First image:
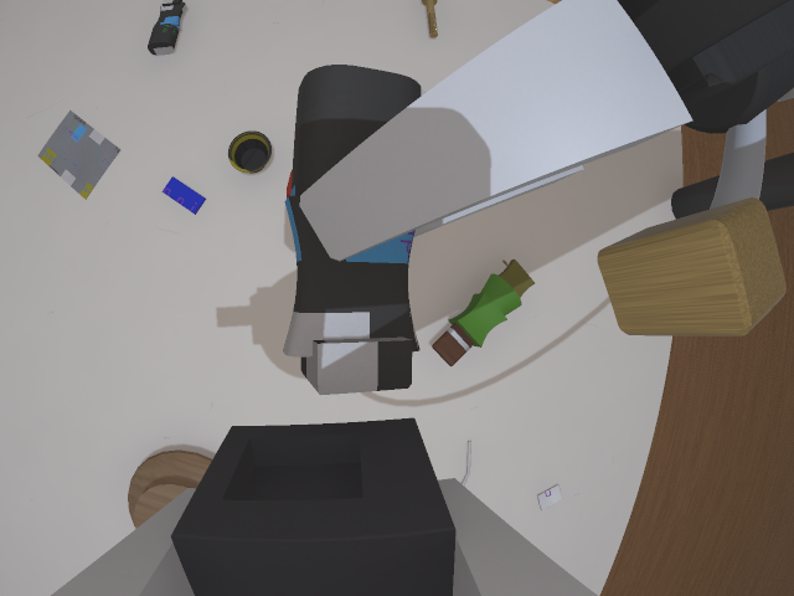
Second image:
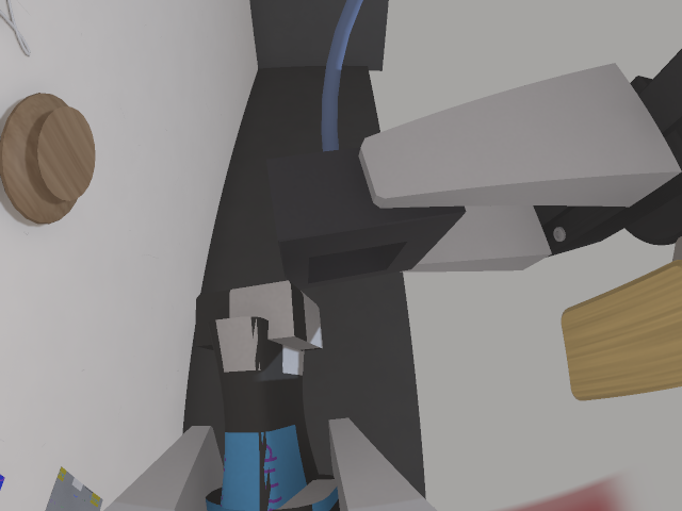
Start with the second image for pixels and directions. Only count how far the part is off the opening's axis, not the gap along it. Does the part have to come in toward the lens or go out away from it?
out

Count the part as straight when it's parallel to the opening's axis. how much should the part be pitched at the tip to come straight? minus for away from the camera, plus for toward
+4.1°

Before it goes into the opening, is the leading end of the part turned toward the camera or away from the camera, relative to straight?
away

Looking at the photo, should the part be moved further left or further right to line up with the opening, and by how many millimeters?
Further right, 20.2 mm

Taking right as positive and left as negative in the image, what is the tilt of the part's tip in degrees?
5.9°

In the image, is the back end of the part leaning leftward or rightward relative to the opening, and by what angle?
Leftward, 5.9°
